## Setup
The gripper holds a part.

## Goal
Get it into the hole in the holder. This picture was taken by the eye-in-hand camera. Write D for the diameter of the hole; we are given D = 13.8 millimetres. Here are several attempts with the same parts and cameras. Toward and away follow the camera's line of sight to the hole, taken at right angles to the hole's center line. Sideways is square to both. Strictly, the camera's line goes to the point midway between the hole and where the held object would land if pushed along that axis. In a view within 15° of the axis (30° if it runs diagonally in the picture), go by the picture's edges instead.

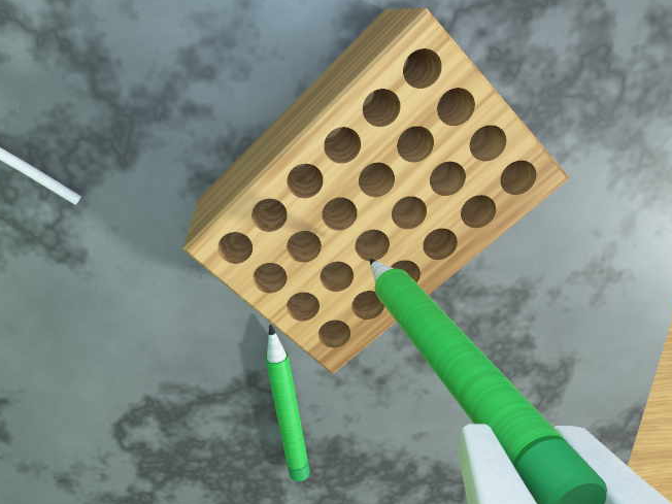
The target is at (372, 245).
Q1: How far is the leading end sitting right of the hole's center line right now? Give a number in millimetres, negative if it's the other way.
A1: -3

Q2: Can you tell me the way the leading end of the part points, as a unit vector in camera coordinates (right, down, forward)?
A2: [-0.18, -0.33, 0.93]

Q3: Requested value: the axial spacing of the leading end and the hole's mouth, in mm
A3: 10 mm

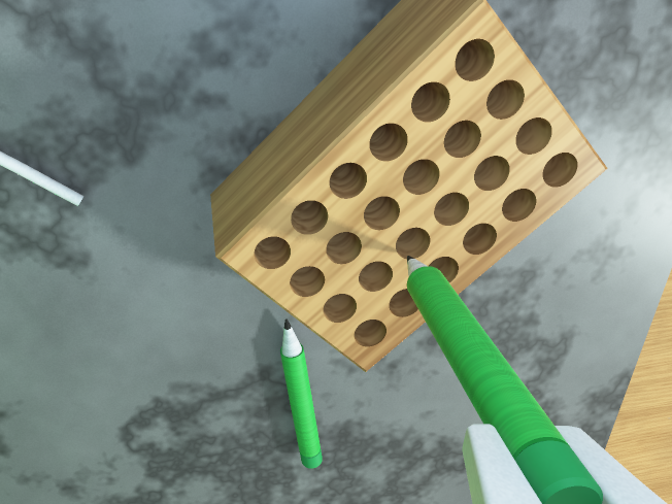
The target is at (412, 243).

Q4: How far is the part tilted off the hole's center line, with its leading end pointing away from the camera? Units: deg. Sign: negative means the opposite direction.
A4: 7

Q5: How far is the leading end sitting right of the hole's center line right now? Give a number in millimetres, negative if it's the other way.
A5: -4

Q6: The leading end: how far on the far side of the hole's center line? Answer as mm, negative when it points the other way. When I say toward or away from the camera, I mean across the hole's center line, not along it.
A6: 2

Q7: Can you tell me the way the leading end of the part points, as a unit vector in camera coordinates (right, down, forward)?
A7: [-0.03, -0.34, 0.94]

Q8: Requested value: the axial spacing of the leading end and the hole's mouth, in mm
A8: 3 mm

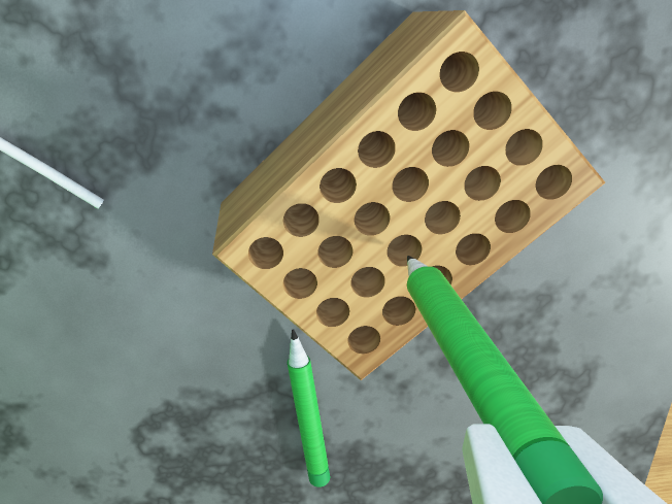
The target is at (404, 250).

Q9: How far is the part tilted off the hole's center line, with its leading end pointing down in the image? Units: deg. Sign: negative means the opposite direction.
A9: 0

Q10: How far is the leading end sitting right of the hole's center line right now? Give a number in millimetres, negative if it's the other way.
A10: 0

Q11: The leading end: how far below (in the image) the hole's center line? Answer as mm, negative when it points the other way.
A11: 0

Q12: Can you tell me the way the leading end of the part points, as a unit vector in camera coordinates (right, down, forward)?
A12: [-0.03, -0.34, 0.94]

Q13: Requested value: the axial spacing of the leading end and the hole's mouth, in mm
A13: 6 mm

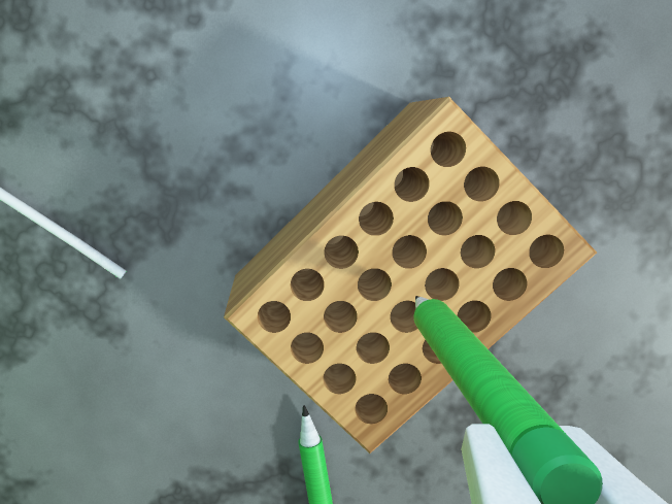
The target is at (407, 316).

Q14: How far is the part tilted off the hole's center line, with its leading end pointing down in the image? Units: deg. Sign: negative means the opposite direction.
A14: 0

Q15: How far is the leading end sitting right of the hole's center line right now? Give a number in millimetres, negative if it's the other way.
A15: 1

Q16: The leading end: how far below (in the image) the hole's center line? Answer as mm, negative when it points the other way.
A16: -11

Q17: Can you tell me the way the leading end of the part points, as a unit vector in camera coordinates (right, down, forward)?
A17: [0.02, -0.16, 0.99]

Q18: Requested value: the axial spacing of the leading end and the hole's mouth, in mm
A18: 8 mm

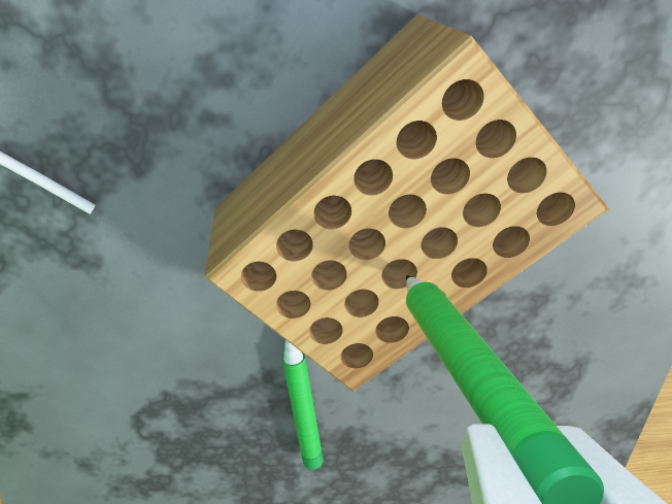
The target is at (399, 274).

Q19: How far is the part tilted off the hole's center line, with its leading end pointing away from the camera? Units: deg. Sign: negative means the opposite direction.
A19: 10

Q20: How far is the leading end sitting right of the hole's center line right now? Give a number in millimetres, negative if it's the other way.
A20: 2

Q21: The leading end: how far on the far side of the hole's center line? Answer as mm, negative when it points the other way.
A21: 2

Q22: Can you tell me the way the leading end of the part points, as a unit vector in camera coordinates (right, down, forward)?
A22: [-0.02, -0.25, 0.97]

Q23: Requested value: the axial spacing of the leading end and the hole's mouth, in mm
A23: 0 mm

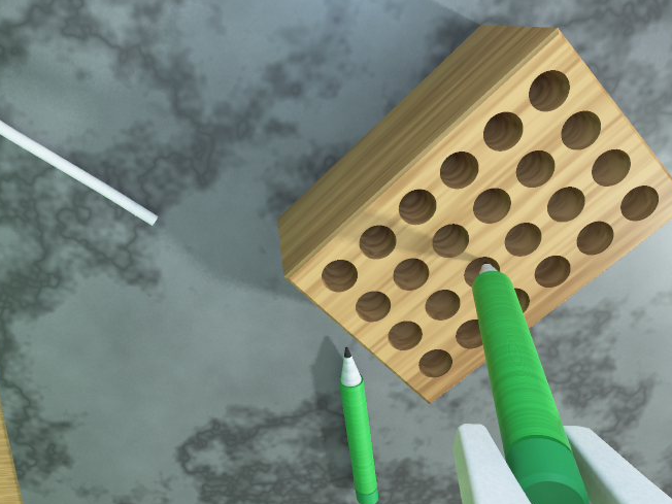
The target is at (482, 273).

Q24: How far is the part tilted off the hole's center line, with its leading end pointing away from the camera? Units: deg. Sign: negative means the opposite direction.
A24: 12

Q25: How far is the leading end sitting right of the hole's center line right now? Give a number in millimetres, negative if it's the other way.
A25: 4

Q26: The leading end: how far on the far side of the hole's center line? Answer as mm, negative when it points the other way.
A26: -3

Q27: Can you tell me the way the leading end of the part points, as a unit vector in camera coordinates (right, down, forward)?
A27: [0.27, -0.32, 0.91]

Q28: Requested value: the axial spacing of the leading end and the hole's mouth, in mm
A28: 0 mm

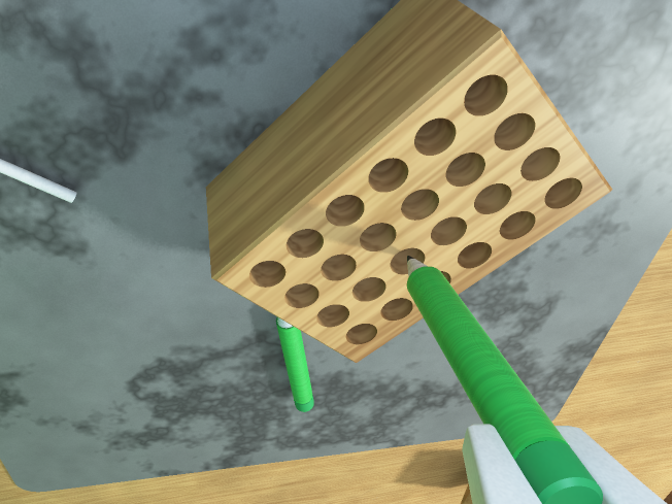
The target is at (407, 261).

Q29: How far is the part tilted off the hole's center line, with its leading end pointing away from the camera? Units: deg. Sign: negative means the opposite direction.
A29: 18

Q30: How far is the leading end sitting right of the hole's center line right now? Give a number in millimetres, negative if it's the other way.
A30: 1

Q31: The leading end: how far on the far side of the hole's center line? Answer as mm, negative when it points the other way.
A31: -2

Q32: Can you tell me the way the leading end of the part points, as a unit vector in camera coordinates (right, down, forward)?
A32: [-0.03, -0.34, 0.94]

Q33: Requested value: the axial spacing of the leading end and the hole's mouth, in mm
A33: 0 mm

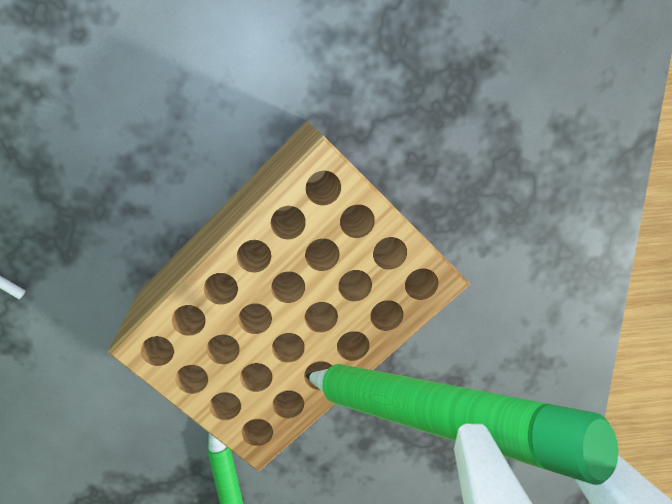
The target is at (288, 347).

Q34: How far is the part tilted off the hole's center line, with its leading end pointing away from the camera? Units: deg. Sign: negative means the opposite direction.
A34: 20

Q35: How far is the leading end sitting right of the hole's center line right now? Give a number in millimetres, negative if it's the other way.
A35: 5

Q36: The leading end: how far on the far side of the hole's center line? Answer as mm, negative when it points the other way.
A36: -1

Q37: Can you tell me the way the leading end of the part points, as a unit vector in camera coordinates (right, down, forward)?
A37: [-0.45, 0.16, 0.88]

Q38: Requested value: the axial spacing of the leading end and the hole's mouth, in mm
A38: 24 mm
